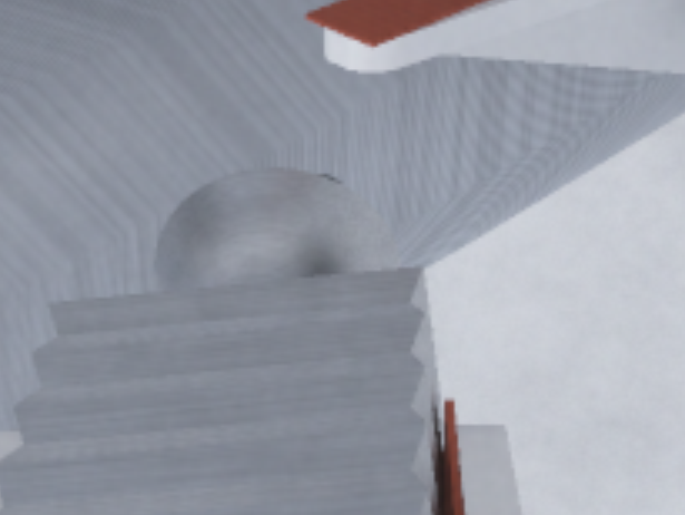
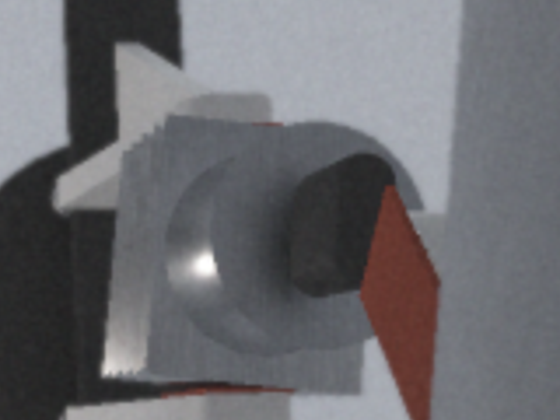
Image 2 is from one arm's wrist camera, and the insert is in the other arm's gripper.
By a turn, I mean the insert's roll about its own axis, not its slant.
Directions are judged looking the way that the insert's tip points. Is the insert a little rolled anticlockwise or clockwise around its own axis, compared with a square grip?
anticlockwise
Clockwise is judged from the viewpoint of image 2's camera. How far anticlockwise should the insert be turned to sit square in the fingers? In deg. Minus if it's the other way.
7
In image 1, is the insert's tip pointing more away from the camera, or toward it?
away
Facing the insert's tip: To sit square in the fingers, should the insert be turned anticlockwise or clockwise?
anticlockwise
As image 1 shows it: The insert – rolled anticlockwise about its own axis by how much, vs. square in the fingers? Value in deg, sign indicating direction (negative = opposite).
7
